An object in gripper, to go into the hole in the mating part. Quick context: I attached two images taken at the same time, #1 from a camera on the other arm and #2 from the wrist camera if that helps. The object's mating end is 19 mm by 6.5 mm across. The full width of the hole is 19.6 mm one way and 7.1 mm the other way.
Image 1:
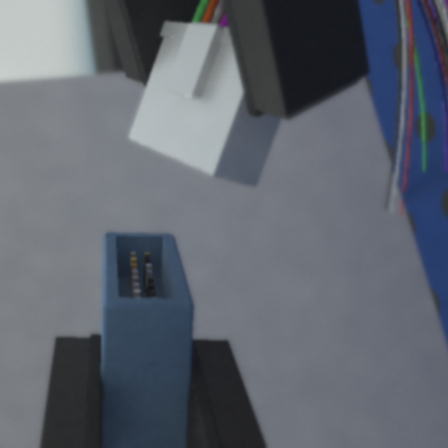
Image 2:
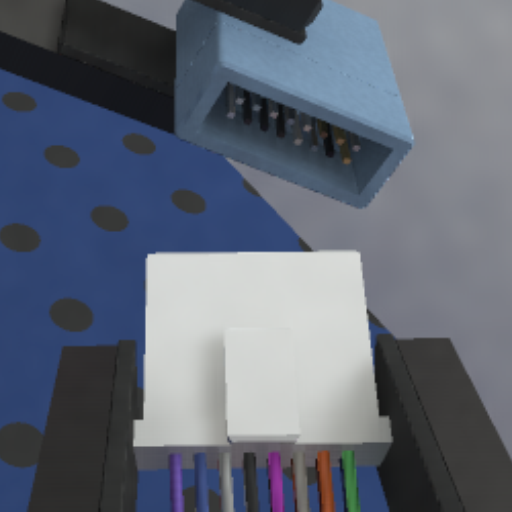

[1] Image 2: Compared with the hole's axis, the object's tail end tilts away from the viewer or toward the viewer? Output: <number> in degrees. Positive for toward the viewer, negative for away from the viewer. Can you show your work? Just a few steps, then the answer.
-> If it were straight, the object would be seen about 45° from end-on
It's seen about 66° from end-on
Its tail end leans 66 - 45 = 21° away from the viewer, so its leading end points toward the viewer
=> -21
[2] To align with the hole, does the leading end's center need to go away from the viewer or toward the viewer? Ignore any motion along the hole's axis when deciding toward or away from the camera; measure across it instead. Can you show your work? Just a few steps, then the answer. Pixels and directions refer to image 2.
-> Image 2: leading end at (251, 266), hole at (295, 140)
Image 1: leading end at (186, 162), hole at (143, 263)
Let g be the gap along the axis, d the offset away from image 2's camera, and s the offset to the right in image 2
s ≈ -5.6 mm
In image 2 it looks 10.7 mm out along the axis: 0.63 g + 0.78 d + 0.03 s = 10.7
In image 1 it looks 12.5 mm out along the axis: 0.91 g + 0.25 d + 0.32 s = 12.5
Solving: g = 15.3 mm, d = 1.6 mm
=> toward
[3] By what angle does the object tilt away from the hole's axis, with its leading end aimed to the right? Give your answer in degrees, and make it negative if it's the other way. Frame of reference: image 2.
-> 2
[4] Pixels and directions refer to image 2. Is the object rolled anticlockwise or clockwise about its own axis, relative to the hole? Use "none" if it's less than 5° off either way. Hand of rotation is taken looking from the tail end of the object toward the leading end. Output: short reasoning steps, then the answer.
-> Across its leading end, its midline runs from (148, 267) to (354, 264)
Matched to the hole, that would run from (158, 246) to (338, 283)
So it's rolled about 27° anticlockwise
=> anticlockwise
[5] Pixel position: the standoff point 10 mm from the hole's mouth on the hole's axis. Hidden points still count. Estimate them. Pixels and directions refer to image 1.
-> (145, 192)
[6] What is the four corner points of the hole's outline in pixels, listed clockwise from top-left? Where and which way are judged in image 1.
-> (115, 235), (163, 236), (177, 298), (118, 297)
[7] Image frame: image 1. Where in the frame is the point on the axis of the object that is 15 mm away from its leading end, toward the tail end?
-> (227, 47)
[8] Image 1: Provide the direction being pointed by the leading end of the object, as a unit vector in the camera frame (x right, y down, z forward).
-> [-0.33, 0.94, 0.04]
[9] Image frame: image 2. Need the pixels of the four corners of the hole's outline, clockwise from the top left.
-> (227, 81), (393, 149), (358, 195), (196, 132)
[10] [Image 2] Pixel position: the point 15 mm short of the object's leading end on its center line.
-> (260, 437)
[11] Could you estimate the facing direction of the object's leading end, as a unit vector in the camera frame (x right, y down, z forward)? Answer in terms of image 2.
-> [-0.02, -0.78, 0.62]
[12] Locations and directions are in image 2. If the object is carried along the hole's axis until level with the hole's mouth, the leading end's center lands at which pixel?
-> (243, 159)
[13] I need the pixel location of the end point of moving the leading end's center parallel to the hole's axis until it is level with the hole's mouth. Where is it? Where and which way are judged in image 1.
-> (180, 276)
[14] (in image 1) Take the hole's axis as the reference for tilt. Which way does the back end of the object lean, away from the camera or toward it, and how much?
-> Away from the camera, 12 degrees.
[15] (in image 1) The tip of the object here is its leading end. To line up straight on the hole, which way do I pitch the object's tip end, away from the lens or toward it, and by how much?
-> Away from the lens, 12°
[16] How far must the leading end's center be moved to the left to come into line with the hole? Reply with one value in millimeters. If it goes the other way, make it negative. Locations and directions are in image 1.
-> 4.9
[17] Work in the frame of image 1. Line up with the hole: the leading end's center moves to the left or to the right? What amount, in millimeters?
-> left, 4.9 mm
